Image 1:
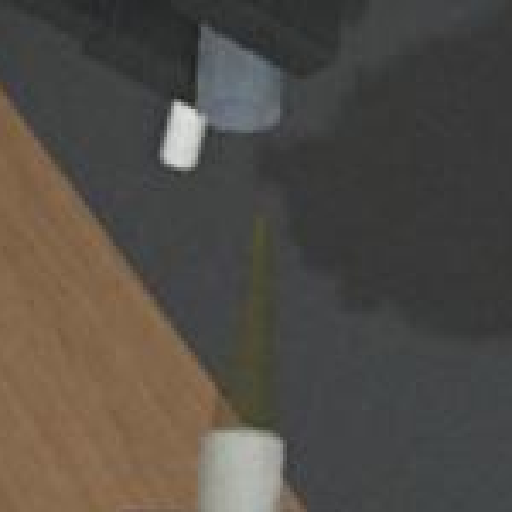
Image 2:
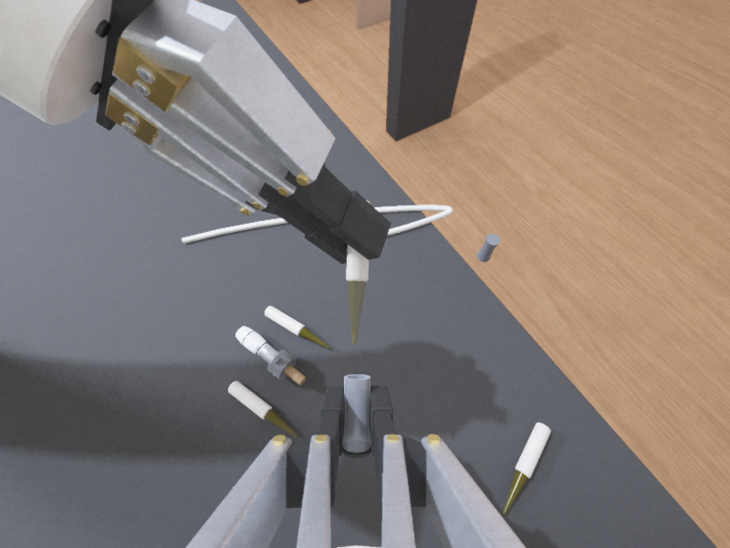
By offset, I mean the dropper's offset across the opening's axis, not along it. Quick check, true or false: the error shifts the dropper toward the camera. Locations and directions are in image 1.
False

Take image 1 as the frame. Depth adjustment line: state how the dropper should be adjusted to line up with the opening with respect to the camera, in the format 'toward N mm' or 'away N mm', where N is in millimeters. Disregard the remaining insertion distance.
toward 1 mm

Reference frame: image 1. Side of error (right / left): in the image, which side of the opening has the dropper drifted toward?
Right

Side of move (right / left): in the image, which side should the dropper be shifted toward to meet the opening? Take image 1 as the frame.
Left

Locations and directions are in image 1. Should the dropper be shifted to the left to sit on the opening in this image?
Yes

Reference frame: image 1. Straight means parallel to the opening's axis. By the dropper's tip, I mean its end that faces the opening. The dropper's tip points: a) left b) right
b

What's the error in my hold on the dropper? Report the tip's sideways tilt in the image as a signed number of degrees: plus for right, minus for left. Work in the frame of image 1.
3.0°

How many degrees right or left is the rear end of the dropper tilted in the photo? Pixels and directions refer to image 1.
3.0° left.
